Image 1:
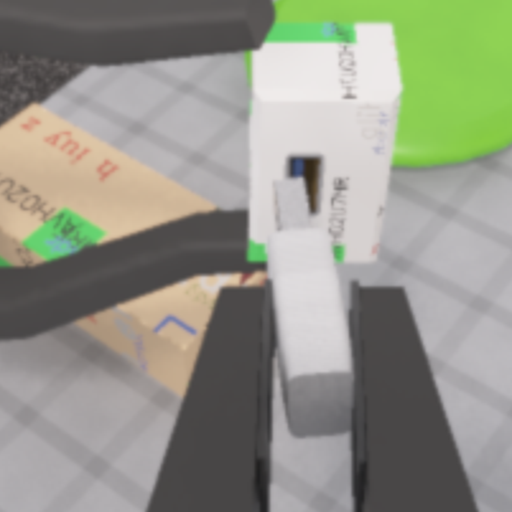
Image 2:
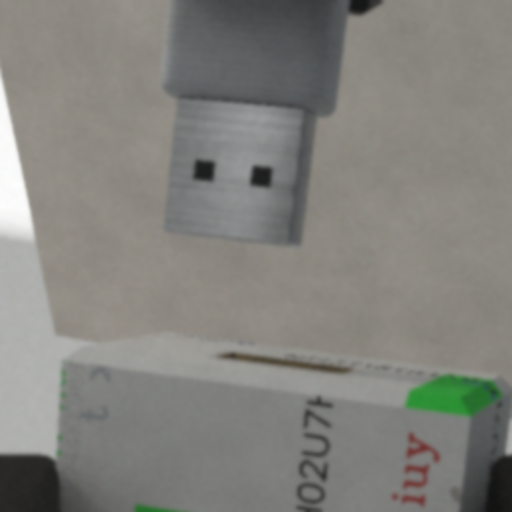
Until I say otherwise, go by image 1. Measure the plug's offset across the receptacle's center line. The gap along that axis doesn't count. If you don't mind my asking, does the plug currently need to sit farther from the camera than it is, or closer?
farther
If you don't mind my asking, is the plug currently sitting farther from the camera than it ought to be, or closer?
closer
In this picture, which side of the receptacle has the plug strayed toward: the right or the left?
It has strayed toward the left.
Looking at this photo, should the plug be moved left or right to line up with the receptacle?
It should be moved right.
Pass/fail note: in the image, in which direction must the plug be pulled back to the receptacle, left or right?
Right
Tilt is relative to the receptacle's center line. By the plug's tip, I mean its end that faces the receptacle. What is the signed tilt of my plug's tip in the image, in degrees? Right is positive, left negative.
-5°
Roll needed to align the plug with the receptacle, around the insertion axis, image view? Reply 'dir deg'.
cw 3
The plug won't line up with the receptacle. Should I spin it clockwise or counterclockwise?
Spin it 3° clockwise.
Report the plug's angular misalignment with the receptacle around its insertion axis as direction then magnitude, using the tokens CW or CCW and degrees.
CCW 3
